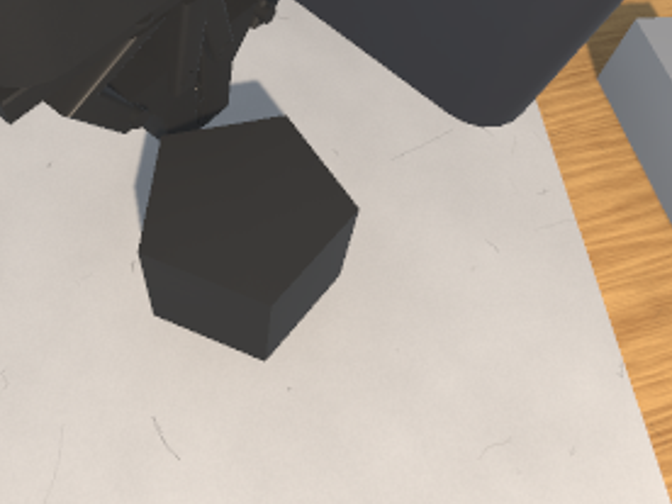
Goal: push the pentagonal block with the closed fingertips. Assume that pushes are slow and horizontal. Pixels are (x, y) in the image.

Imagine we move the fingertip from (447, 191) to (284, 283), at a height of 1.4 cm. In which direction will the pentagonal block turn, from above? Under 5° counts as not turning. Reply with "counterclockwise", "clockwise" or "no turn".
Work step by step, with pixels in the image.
In the image, it goes mostly left.
The center of mass is at (242, 235). Projected to the push's height, it's at (242, 242).
The push's line passes below the center of mass.
Pushing left, below the center of mass, turns it clockwise.
Answer: clockwise
